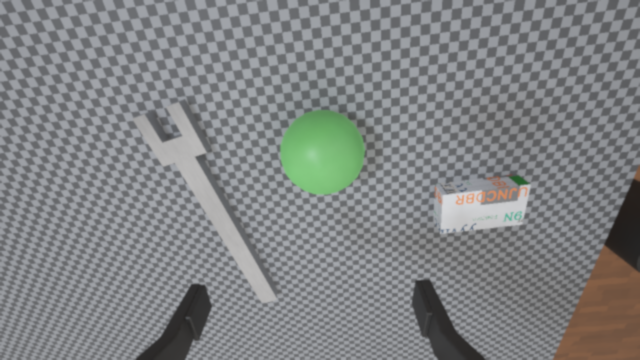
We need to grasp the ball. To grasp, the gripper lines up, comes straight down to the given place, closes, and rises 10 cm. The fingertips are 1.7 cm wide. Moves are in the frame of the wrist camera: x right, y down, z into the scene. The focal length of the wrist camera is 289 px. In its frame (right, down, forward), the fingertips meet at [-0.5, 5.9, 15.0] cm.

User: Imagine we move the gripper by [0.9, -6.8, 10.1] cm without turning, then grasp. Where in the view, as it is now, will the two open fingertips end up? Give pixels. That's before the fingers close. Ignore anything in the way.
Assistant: [264, 171] and [386, 167]

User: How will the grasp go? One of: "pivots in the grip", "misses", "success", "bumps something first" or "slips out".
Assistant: success

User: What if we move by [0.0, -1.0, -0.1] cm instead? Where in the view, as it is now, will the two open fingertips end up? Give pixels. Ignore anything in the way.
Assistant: [208, 277] and [413, 273]

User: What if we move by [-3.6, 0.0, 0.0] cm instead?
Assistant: [140, 295] and [343, 291]
